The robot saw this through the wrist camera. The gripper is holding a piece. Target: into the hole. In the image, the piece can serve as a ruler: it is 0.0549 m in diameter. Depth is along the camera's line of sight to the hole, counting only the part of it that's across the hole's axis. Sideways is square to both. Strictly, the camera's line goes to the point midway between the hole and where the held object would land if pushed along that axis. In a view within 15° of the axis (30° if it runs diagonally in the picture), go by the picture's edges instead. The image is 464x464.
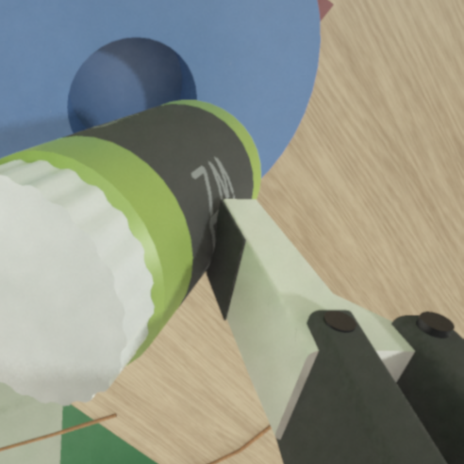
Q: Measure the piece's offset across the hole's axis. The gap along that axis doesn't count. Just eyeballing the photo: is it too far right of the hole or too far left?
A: It's too far right.

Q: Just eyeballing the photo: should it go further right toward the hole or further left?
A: It should go further left.

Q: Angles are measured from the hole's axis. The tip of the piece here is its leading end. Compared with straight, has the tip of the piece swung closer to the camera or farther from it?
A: farther

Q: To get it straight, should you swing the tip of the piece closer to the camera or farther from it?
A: closer

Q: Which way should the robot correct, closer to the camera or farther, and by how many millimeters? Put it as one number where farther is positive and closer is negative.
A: -19.4 mm

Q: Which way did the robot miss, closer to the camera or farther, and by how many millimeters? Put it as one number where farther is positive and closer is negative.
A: +19.4 mm

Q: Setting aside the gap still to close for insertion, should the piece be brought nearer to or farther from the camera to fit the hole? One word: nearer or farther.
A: nearer

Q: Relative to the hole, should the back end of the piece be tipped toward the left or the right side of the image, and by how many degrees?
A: Toward the right side, 24.9 degrees

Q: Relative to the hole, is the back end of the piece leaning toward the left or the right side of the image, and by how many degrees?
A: Toward the left side, 24.9 degrees
